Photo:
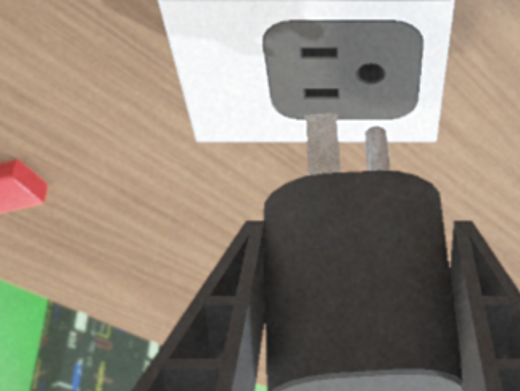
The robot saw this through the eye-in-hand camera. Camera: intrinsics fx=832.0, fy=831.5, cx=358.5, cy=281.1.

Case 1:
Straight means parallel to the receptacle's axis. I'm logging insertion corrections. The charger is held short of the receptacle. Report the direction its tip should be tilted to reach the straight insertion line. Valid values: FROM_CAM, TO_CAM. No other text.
FROM_CAM
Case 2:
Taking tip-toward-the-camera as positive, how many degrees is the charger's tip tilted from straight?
3 degrees
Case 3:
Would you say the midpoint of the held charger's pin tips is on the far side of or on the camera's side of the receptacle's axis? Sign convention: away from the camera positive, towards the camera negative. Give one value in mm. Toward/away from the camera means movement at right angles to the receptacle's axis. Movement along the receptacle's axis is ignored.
-1.2
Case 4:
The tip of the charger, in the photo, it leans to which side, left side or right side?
left
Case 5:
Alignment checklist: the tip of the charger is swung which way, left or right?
left
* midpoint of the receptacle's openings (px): [343, 73]
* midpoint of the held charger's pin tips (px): [347, 132]
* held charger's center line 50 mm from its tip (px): [363, 359]
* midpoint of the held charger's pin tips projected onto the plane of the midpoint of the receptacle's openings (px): [347, 70]
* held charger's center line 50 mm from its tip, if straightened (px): [345, 354]
